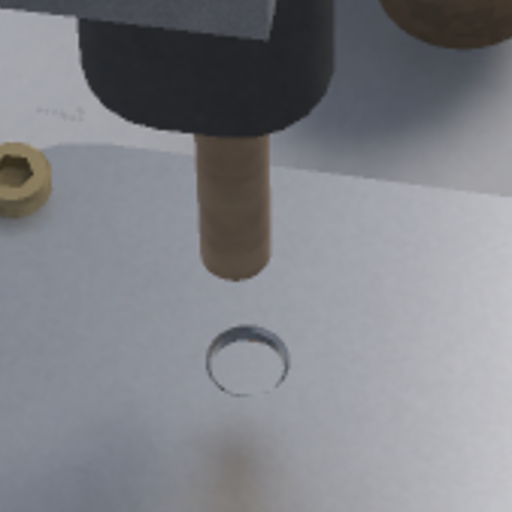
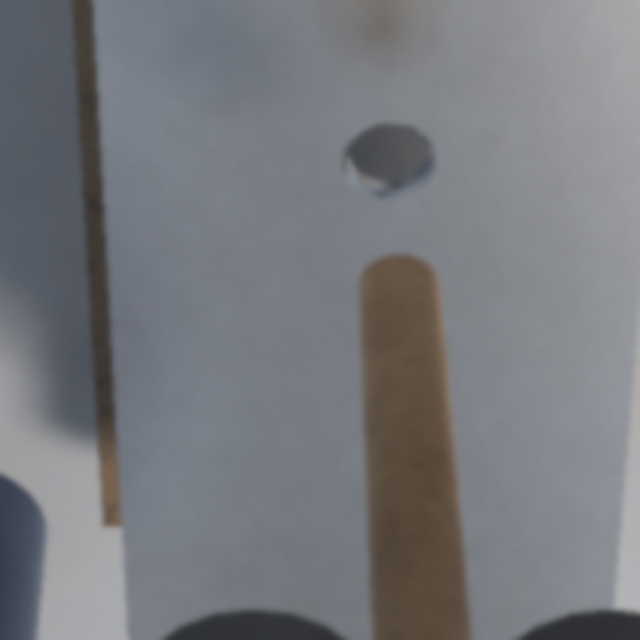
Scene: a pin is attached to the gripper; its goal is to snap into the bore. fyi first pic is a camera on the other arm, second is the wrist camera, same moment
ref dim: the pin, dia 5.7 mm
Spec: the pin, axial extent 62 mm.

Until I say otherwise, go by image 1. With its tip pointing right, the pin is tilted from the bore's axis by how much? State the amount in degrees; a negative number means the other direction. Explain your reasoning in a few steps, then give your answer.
Tip at [235, 256]
10 mm back along its center line: [233, 184]
If it were straight, that would be at [236, 185]
The difference has a component of 2.6 px left
At about 12.9 px/mm, that's 2.6 / 12.9 = 0.2 mm
Its tail end leans asin(0.2 / 10) = 1° that way, so its tip points right
Answer: 1

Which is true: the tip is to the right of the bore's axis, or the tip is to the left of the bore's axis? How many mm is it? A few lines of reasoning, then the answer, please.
Tip at [235, 256], bore at [247, 361]
Gap along the axis ≈ 15.5 mm
Pushed straight in, it lands at [235, 358]
Its miss has a component of 11.9 px left
Scale that way ≈ 11.89 px/mm
Offset = 11.9 / 11.89 = 1.0 mm
Answer: left, 1.0 mm

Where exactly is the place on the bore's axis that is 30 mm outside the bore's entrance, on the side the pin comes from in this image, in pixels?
[249, 154]

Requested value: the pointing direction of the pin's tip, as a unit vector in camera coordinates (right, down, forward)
[0.05, 0.43, 0.90]

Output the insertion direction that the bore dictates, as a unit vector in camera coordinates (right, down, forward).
[0.03, 0.43, 0.90]

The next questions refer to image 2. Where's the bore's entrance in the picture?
[388, 160]

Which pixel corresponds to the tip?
[398, 280]

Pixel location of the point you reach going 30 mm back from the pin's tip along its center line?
[419, 602]

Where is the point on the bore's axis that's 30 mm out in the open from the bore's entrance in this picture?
[405, 437]

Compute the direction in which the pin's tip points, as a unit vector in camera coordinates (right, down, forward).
[0.00, -0.45, 0.89]

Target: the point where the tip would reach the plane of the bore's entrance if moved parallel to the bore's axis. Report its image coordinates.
[389, 149]

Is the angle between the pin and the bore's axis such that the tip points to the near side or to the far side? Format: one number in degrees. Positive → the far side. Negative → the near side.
1

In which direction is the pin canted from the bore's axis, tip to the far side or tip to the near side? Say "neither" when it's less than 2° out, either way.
neither
